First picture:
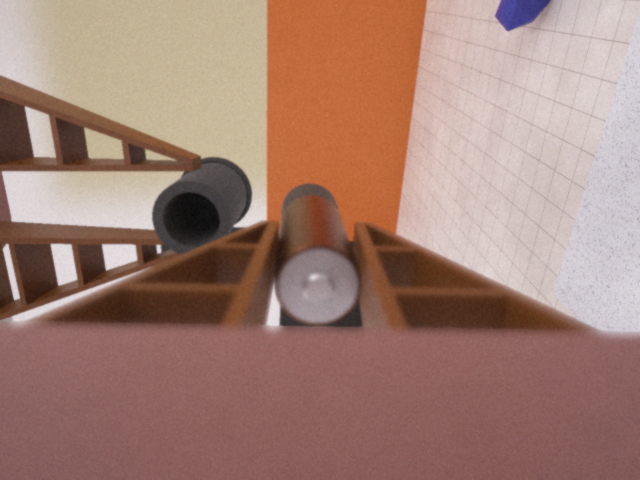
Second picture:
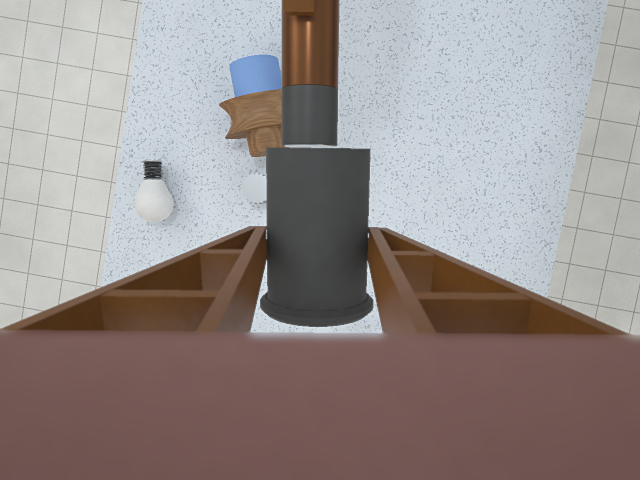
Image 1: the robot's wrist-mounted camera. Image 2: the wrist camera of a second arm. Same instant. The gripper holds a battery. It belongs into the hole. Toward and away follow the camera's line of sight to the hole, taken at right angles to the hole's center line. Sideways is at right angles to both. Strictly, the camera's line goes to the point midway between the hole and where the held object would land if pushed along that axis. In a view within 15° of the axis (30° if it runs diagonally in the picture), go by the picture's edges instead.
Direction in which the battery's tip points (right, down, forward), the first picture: [-0.05, -0.31, 0.95]
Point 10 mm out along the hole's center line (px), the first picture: (181, 230)
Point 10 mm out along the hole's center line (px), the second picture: (318, 95)
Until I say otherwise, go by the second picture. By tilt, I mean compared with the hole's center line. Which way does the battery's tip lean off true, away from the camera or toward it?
Toward
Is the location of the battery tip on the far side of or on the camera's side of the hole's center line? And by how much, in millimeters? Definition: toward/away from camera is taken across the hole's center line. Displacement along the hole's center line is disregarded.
Far side, 31 mm
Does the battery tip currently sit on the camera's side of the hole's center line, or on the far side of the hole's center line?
Far side
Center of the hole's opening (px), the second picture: (318, 148)
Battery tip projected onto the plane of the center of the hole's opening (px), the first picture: (309, 209)
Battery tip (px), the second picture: (309, 146)
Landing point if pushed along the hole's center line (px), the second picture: (309, 148)
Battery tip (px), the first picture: (309, 210)
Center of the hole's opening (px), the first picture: (191, 219)
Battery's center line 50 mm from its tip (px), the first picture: (318, 286)
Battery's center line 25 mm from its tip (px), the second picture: (310, 44)
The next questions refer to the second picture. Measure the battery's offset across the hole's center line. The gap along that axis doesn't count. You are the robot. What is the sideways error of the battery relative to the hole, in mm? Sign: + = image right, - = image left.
-2 mm
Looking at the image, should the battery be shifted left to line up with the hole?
No
